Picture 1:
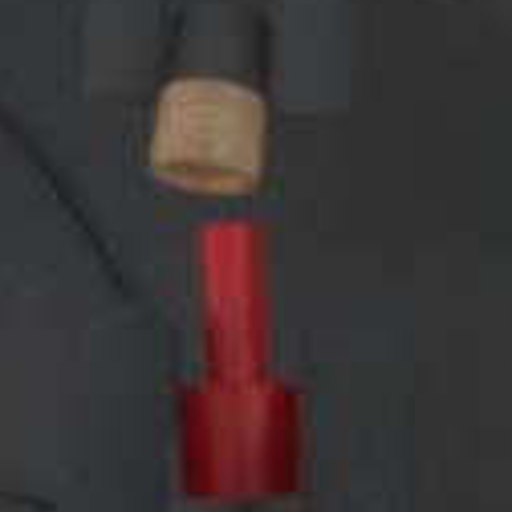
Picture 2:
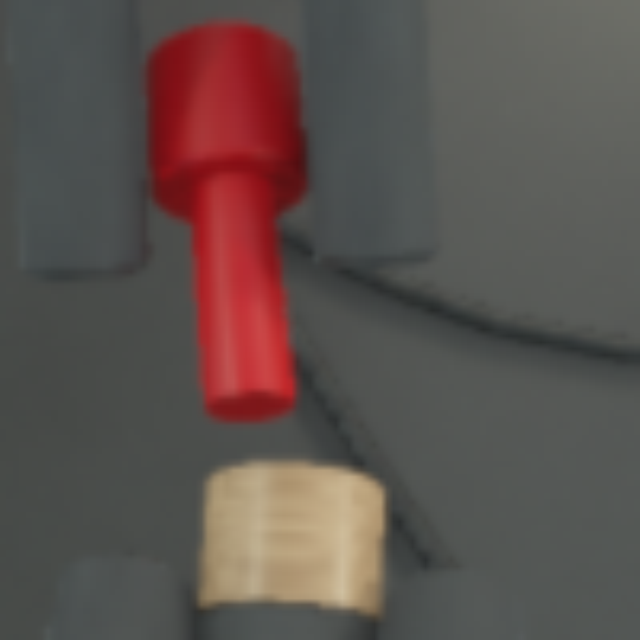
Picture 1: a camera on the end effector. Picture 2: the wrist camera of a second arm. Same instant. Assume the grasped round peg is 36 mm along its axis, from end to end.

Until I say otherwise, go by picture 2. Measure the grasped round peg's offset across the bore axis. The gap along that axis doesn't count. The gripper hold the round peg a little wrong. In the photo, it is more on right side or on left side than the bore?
Left side

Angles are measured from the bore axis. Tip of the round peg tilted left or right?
Right
